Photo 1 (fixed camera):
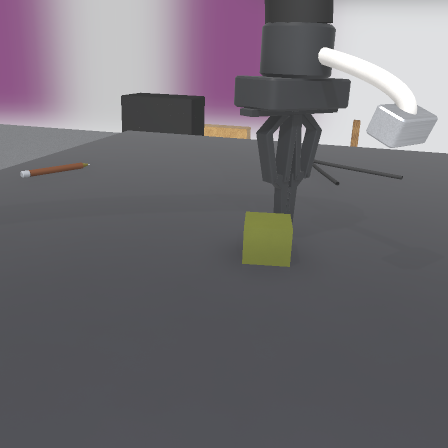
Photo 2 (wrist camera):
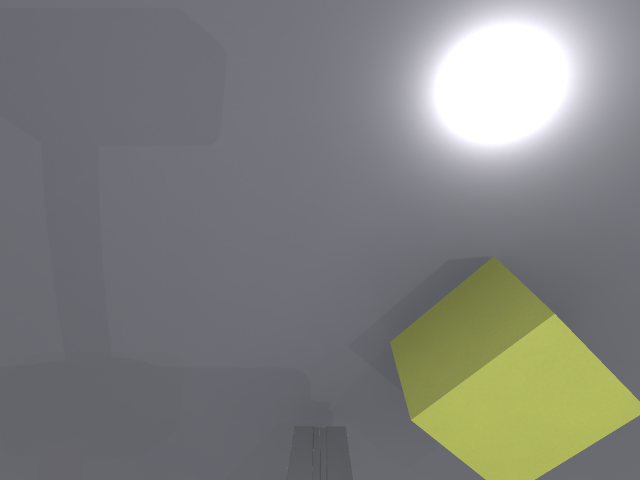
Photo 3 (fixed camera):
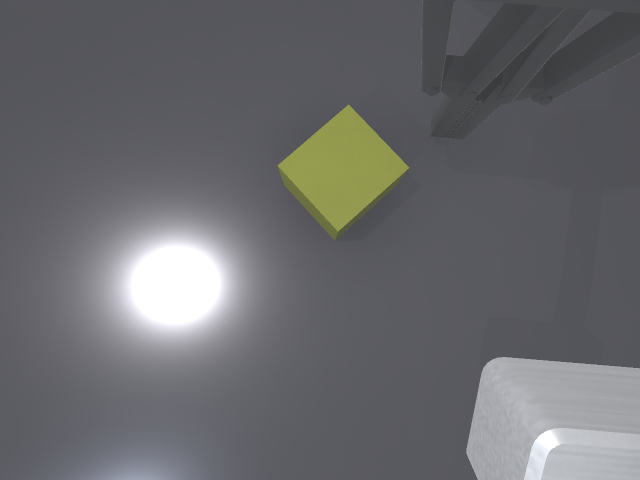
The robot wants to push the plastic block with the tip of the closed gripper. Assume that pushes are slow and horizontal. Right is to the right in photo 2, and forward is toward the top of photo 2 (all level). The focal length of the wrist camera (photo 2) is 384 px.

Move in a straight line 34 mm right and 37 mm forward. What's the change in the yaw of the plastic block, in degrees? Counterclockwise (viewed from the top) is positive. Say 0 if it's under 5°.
-27

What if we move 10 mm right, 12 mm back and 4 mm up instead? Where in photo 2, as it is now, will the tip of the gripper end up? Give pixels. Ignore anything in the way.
(348, 474)
